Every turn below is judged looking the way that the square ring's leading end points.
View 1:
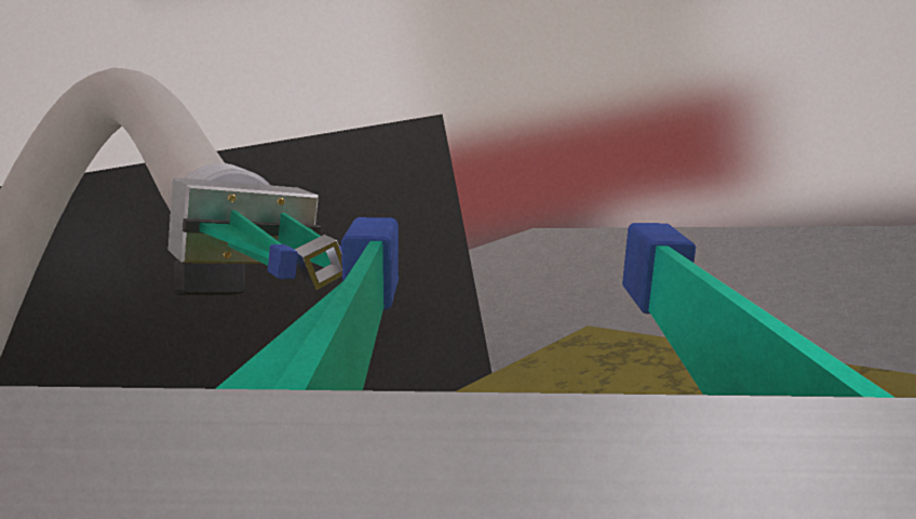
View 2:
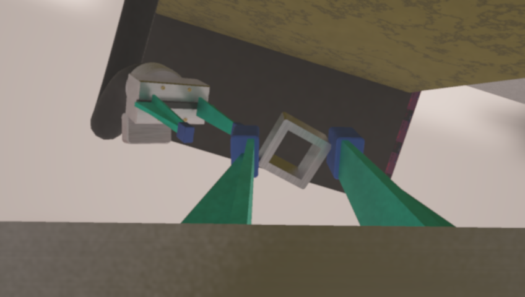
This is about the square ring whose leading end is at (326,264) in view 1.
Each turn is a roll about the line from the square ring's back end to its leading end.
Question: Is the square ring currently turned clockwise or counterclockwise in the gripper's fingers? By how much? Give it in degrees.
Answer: clockwise, 28°
